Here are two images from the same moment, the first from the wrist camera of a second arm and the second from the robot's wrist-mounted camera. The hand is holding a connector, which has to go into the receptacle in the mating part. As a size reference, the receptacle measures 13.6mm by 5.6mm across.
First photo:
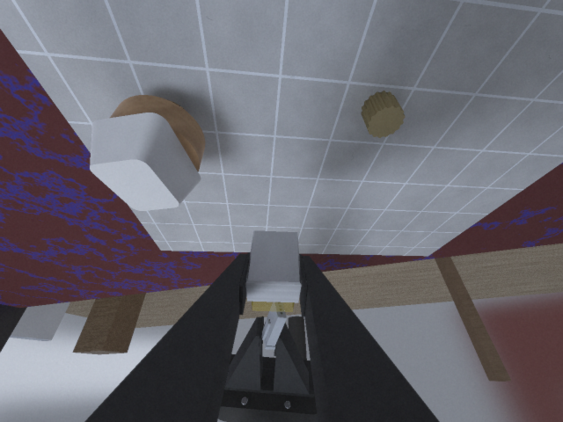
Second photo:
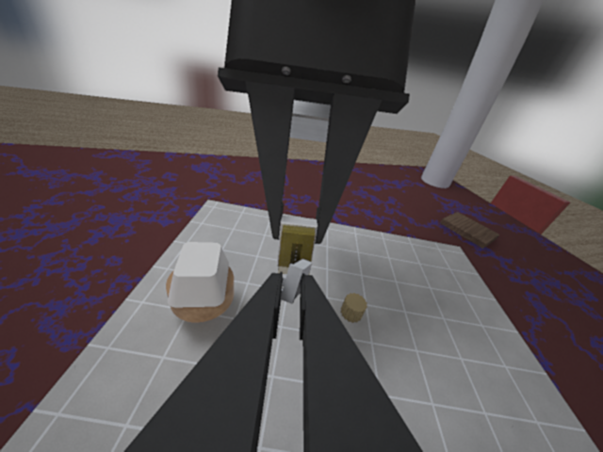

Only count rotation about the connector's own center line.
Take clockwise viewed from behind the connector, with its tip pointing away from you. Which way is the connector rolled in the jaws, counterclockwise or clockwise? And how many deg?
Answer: 13° clockwise

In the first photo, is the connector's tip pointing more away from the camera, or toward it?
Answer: toward

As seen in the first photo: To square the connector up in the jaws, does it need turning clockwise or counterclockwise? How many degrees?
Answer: 13° clockwise
